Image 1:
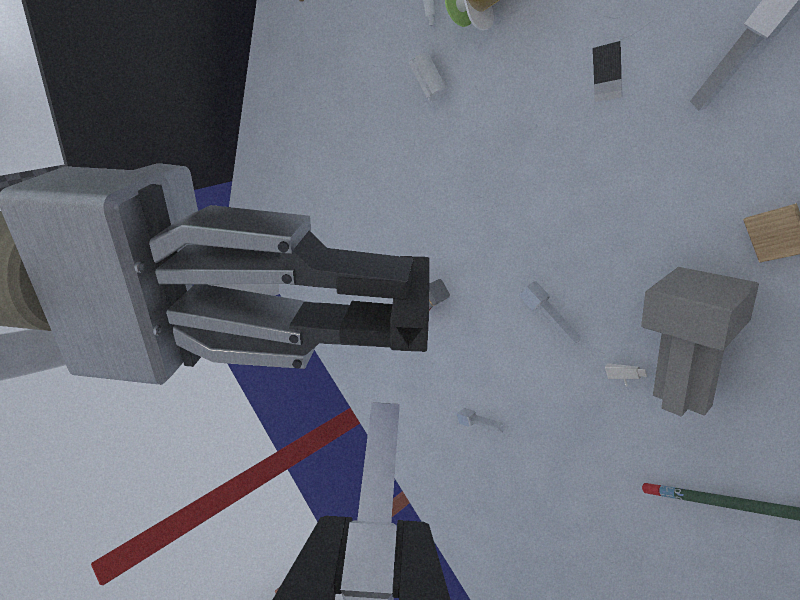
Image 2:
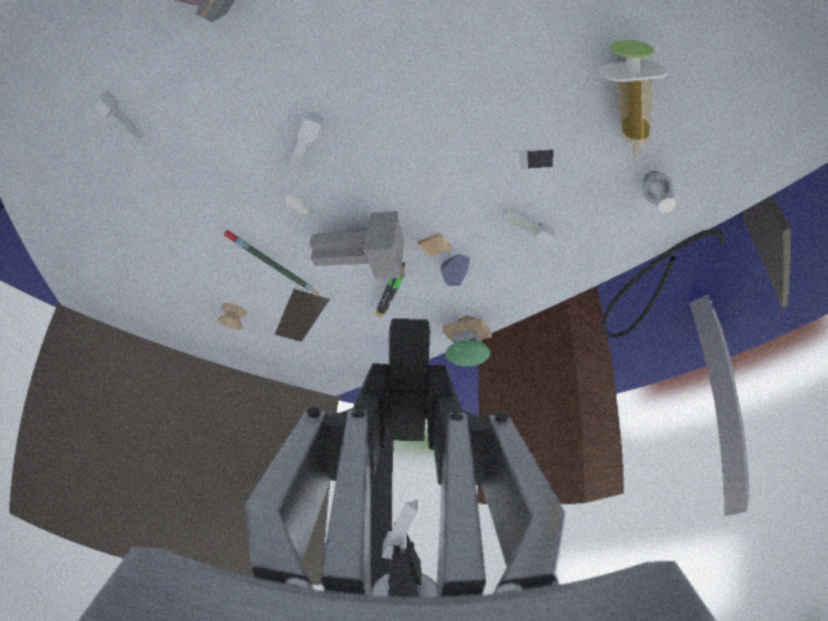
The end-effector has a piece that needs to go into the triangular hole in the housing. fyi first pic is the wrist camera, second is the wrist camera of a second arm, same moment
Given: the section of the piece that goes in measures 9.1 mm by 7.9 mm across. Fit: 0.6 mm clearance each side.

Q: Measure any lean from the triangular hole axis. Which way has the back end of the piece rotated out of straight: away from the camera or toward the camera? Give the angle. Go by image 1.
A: Away from the camera, 14°
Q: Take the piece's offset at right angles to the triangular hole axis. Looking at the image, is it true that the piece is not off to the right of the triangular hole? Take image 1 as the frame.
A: Yes
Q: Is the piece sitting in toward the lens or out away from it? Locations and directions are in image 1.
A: in
